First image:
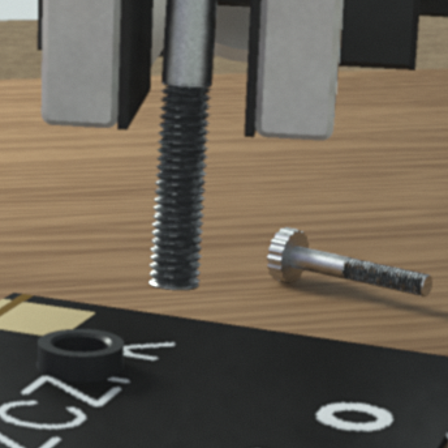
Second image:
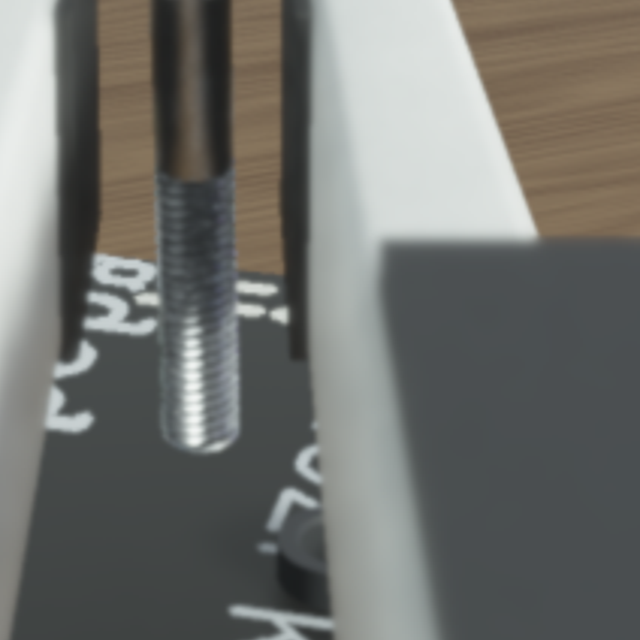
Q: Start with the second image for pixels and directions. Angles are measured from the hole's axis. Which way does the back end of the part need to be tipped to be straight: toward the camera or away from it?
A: The back end needs to be tipped away from the camera.
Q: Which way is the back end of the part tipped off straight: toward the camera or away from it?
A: The back end is tipped toward the camera.
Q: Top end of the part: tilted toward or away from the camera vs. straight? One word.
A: toward
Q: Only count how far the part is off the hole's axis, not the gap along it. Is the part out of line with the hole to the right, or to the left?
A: left
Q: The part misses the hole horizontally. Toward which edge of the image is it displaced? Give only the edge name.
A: left
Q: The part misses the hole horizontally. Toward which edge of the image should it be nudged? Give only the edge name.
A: right
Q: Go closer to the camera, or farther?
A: Closer.
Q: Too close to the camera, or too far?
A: Too far.
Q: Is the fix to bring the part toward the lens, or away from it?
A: Toward the lens, 1 mm.
